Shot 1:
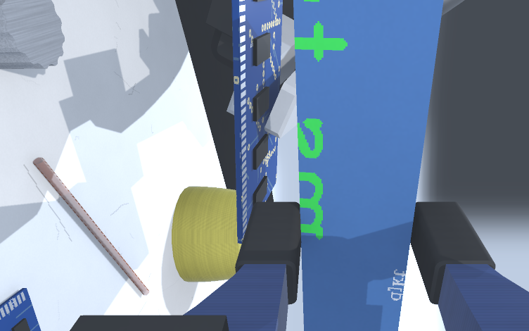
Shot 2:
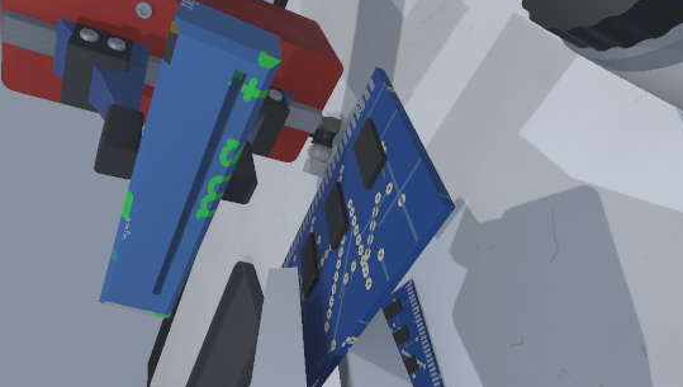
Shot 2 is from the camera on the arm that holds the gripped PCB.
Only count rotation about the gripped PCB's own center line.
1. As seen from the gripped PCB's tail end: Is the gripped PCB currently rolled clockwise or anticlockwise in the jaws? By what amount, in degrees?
21 degrees clockwise
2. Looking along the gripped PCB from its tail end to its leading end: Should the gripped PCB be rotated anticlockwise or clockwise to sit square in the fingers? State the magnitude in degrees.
21 degrees anticlockwise
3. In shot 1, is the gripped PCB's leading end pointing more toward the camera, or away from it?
Toward
